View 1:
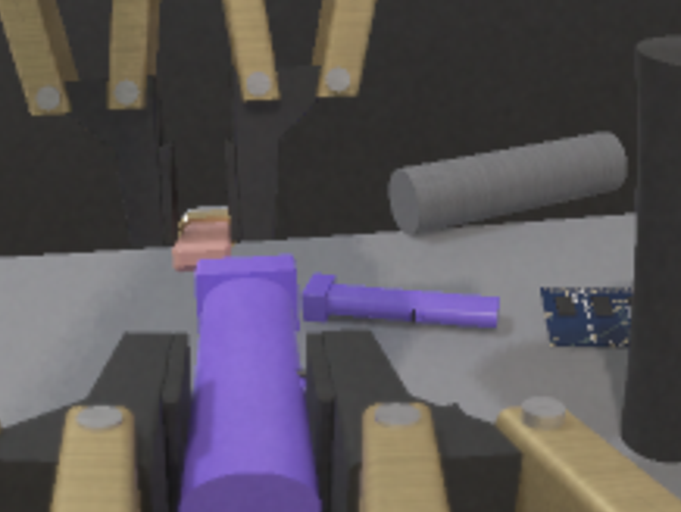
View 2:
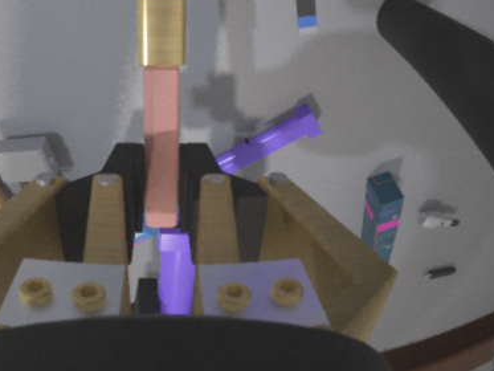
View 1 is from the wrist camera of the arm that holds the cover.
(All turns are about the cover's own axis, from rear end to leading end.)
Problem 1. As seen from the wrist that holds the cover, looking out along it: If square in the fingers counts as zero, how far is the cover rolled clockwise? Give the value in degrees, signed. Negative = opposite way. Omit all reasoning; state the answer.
-3
